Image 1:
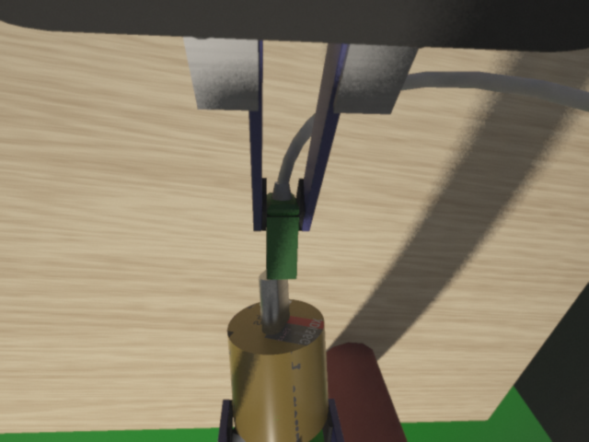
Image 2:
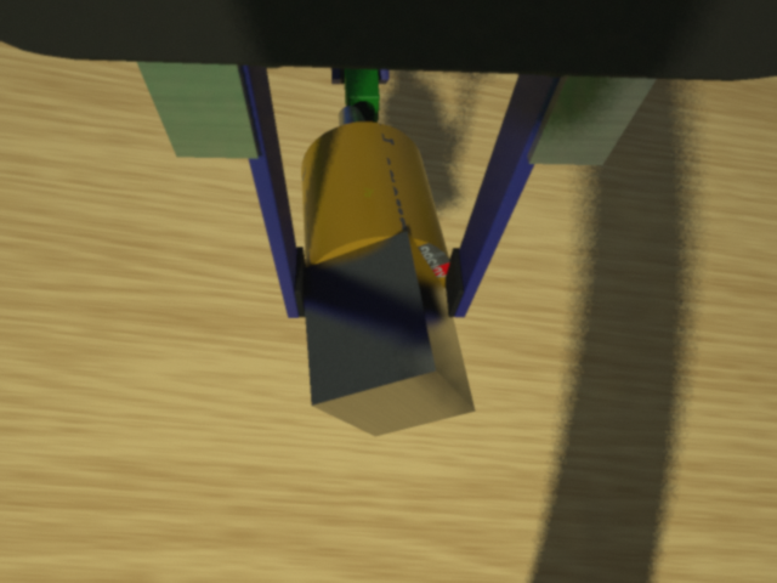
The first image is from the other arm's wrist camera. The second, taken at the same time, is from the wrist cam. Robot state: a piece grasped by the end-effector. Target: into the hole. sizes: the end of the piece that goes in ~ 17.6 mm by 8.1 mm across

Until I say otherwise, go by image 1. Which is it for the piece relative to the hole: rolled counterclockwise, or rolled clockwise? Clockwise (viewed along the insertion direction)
Counterclockwise
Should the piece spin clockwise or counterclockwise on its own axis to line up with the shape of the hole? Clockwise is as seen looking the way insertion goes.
Clockwise
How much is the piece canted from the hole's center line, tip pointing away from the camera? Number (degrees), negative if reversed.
1.3
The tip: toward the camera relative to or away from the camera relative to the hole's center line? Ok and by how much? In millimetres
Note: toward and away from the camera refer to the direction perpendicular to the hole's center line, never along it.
Toward, 0.2 mm
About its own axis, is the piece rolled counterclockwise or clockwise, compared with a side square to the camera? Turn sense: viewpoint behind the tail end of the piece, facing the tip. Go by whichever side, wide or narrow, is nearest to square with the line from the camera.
Counterclockwise
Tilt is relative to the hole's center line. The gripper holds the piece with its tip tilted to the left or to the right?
The tip is tilted to the left.
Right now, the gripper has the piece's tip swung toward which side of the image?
Left
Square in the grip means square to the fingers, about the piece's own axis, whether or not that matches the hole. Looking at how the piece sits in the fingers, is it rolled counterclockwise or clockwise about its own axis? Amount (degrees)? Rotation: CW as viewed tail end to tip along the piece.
Counterclockwise, 25.4 deg
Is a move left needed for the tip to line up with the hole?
No
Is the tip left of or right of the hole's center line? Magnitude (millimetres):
Left, 2.9 mm
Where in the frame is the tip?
x=273, y=271
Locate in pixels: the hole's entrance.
x=280, y=268
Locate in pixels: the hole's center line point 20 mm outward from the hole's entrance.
x=279, y=311
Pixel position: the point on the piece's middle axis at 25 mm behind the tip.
x=276, y=325
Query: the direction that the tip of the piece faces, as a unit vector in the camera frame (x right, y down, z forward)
[-0.04, -0.96, -0.29]
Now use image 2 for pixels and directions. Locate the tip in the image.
x=354, y=123
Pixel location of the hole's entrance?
x=362, y=120
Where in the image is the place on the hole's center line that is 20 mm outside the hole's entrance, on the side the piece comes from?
x=365, y=161
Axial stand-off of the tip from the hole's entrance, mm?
1.4 mm
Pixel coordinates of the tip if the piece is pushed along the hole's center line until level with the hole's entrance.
x=354, y=120
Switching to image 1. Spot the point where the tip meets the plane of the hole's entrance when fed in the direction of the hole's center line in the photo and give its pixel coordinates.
x=273, y=268
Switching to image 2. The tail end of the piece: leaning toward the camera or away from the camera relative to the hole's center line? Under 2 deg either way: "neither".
neither
